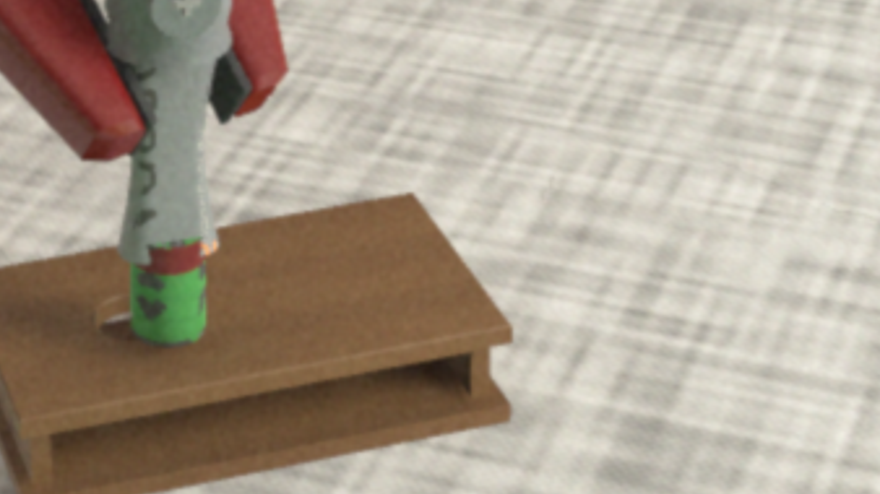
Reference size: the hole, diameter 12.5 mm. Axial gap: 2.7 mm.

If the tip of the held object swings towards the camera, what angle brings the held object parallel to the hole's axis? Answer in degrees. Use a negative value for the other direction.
0

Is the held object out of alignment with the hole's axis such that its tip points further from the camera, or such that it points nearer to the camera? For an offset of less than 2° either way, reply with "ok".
ok

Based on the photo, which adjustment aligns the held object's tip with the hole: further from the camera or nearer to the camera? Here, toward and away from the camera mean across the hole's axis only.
Further

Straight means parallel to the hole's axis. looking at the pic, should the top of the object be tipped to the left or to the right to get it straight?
left

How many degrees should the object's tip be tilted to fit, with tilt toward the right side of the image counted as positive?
2°
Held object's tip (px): [168, 328]
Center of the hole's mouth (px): [136, 316]
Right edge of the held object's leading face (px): [203, 327]
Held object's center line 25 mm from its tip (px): [167, 180]
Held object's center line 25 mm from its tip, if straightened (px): [161, 181]
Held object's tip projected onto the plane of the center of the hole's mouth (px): [168, 343]
